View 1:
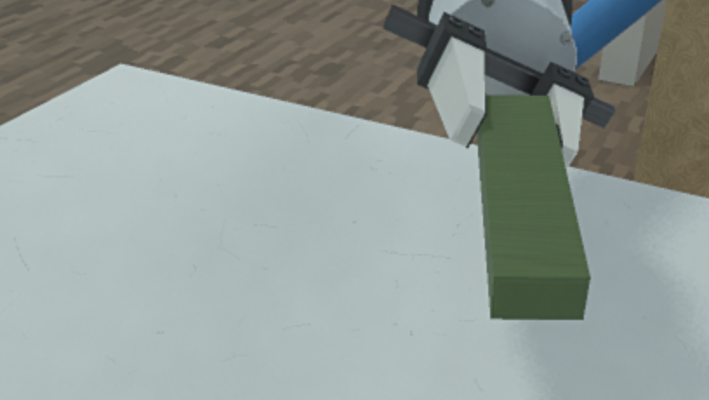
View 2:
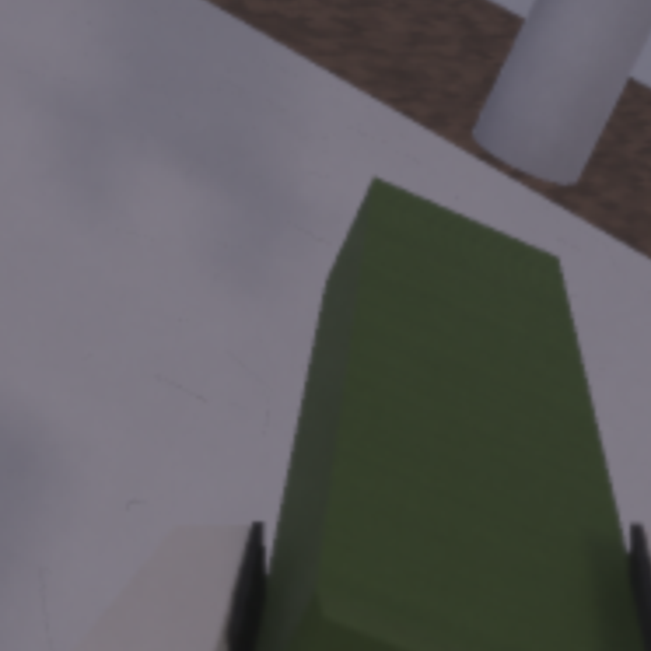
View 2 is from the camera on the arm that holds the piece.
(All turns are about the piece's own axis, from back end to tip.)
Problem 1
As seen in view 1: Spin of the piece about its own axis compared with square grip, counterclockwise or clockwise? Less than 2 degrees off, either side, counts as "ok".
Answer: Counterclockwise
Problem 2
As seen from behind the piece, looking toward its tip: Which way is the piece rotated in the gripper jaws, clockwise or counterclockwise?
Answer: Clockwise
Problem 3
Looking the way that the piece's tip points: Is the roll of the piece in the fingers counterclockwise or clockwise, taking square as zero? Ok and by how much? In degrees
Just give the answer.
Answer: 24 degrees clockwise
